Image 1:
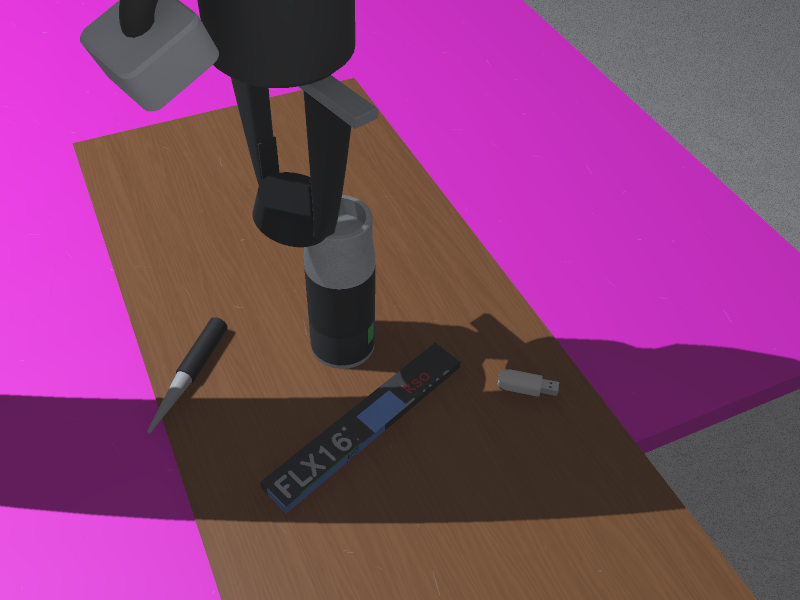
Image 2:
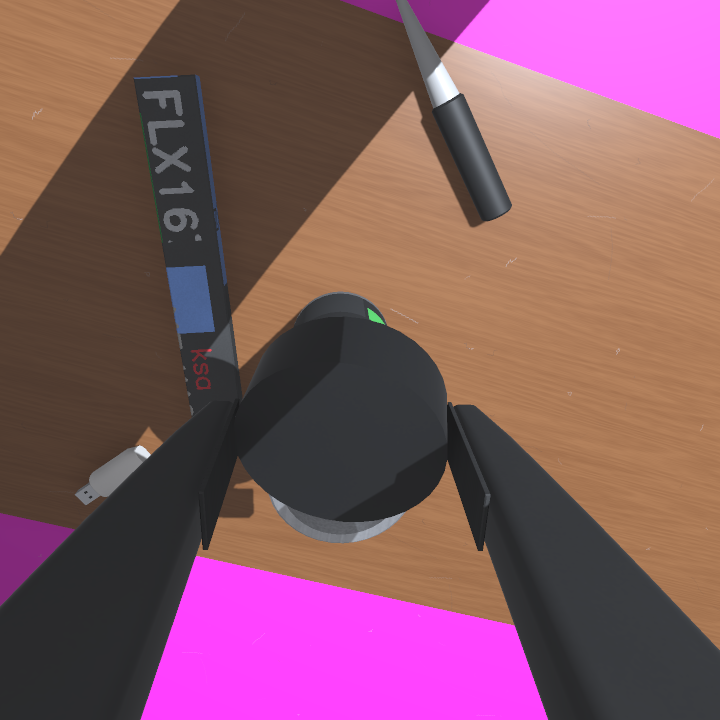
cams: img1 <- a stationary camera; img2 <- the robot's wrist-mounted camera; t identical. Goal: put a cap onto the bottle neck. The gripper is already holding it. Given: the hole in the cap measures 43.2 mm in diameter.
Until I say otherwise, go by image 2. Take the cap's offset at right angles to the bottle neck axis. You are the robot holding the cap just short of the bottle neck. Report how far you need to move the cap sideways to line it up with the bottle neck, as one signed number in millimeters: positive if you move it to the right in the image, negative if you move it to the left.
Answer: -2.4 mm

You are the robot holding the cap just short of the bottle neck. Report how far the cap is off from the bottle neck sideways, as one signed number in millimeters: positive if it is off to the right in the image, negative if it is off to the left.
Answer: +2.4 mm

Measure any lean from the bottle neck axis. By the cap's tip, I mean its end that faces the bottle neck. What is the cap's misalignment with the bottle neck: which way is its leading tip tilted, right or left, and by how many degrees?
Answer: Right, 8.7 degrees

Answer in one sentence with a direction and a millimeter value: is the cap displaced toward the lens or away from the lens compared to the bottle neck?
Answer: It is displaced 33.2 mm toward the lens.

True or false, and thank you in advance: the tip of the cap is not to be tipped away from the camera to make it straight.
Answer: False

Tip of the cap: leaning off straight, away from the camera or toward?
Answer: Toward

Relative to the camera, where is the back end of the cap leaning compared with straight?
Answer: Away from the camera
